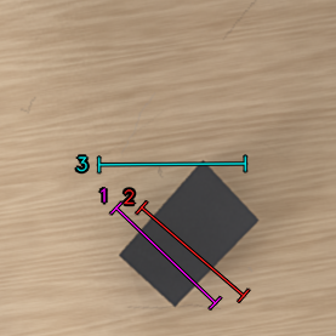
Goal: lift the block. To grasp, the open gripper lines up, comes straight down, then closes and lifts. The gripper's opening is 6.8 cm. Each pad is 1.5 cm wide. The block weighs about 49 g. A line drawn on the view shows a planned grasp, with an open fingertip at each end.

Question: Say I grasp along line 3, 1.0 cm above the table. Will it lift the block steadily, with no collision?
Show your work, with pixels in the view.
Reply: Open fingertips: [99, 164] and [245, 163]
Way in: clear.
The fingers overlap it by 1.9 cm from their tips.
They meet a corner or a slope.
That's too steep for friction to hold.
Answer: No
